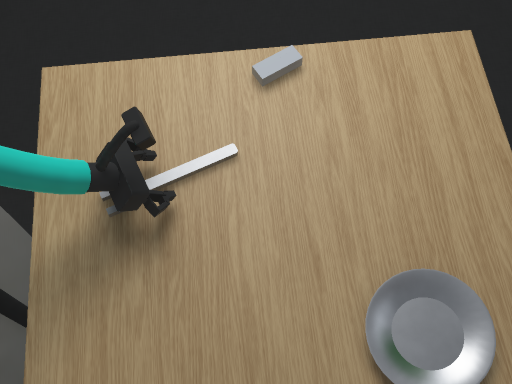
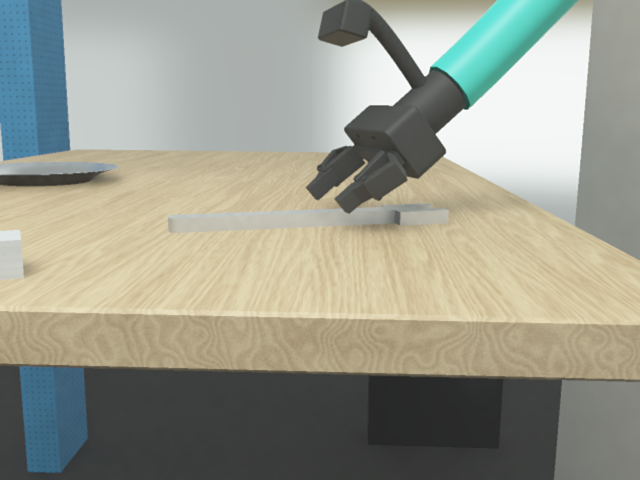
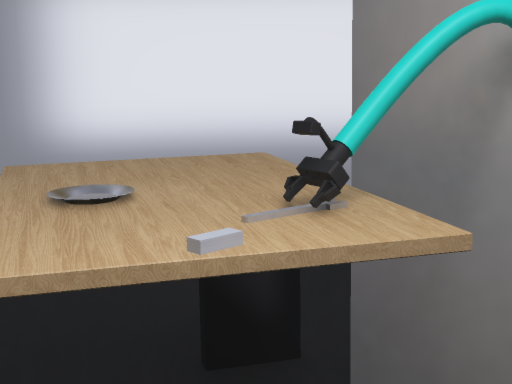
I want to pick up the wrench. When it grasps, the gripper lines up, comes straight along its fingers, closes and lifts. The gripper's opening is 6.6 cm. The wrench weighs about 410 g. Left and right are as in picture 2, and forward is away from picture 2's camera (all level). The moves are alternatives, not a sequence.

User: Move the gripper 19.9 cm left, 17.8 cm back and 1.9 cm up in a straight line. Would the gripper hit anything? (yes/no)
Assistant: no

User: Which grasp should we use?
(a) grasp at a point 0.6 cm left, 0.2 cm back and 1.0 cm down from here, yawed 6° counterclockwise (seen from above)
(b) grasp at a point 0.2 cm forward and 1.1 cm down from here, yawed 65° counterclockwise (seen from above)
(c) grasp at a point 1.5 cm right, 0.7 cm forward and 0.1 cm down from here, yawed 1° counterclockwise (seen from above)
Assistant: (a)

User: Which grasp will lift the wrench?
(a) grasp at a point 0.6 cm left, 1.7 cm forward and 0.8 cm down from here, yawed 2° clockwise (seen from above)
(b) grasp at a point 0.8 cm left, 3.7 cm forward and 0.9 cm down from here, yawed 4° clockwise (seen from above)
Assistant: (a)

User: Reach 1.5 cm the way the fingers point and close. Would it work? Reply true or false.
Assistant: true

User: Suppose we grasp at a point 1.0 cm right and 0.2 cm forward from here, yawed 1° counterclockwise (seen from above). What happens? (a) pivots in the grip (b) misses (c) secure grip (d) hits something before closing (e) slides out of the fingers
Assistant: b

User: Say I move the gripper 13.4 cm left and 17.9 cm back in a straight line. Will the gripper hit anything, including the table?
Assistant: No.

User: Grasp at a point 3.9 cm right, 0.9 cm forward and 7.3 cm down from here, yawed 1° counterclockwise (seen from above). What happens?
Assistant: A finger hits the table on the way in.

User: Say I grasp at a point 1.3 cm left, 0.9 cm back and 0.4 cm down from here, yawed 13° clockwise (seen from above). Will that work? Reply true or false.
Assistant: false

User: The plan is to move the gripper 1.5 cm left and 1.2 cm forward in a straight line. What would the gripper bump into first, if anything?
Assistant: Nothing
